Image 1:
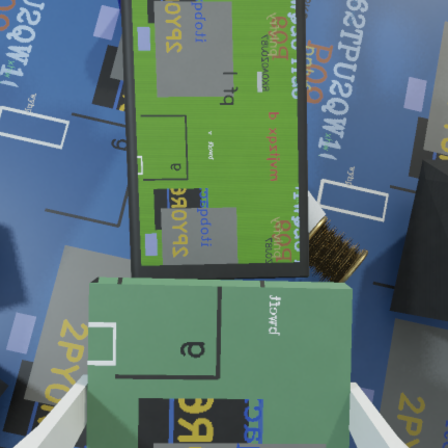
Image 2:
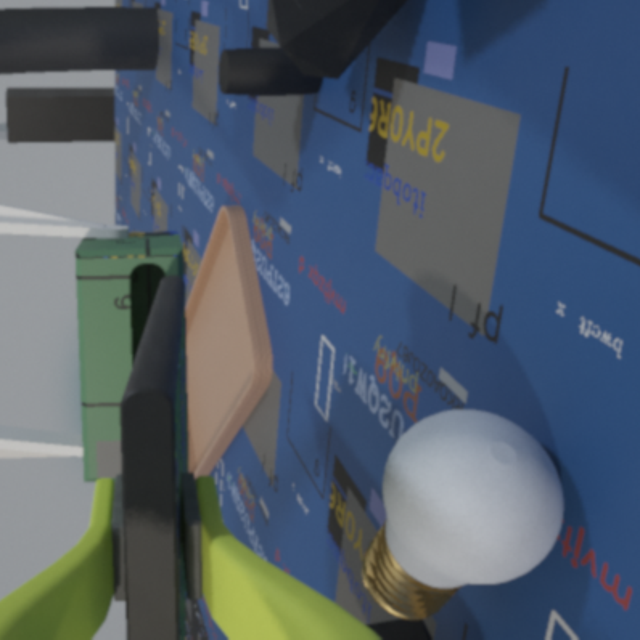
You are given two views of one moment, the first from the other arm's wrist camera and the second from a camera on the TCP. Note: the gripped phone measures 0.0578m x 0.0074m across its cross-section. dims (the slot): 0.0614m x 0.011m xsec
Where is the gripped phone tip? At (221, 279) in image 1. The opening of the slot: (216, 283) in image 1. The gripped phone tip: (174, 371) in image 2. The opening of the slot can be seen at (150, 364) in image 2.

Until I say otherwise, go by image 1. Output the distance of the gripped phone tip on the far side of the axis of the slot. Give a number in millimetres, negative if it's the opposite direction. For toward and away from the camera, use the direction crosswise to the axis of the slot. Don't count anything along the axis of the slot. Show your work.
Image 1: tip at (221, 279), slot at (216, 283)
Image 2: tip at (174, 371), slot at (150, 364)
Let g be the gap along the axis, d the offset away from image 1's camera, and s the offset to the right in image 1
s ≈ 1.6 mm
In image 1 it looks 1.2 mm out along the axis: 1.0 g - 0.05 d = 1.2
In image 2 it looks 7.2 mm across the axis (right is positive): 1.0 d - 0.03 s = 7.2
Solving: g = 1.6 mm, d = 7.2 mm
Answer: +7.2

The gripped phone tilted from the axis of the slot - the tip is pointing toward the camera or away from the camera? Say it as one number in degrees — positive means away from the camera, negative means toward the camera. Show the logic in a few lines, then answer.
Tip at (221, 279)
50 mm back along its center line: (217, 122)
If it were straight, that would be at (223, 125)
The difference has a component of 3.3 px toward the camera
At about 1.1 px/mm, that's 3.3 / 1.1 = 3.0 mm
Its back end leans asin(3.0 / 50) = 3° that way, so its tip points away from the camera
Answer: +3

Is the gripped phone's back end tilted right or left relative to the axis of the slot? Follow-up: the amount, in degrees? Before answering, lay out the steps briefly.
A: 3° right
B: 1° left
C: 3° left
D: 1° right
Tip at (221, 279)
50 mm back along its center line: (217, 122)
If it were straight, that would be at (223, 125)
The difference has a component of 7.0 px left
At about 3.11 px/mm, that's 7.0 / 3.11 = 2.3 mm
Its back end leans asin(2.3 / 50) = 3° that way, so its tip points right
Answer: C

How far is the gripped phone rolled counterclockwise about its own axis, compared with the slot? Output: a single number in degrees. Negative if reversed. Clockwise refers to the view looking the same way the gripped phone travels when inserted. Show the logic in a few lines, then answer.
Across its tip, its midline runs from (133, 281) to (306, 277)
Matched to the slot, that would run from (133, 281) to (306, 277)
So it's rolled about 0°
Answer: 0
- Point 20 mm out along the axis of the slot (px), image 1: (217, 219)
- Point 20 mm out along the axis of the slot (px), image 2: (150, 384)
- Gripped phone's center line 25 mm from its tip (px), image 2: (172, 393)
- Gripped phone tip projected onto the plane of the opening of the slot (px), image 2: (174, 370)
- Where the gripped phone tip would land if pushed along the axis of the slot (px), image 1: (221, 284)

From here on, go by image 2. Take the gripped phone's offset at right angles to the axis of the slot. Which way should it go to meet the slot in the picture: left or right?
Left

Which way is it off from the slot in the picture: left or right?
Right

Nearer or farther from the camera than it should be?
farther

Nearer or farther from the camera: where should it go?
nearer
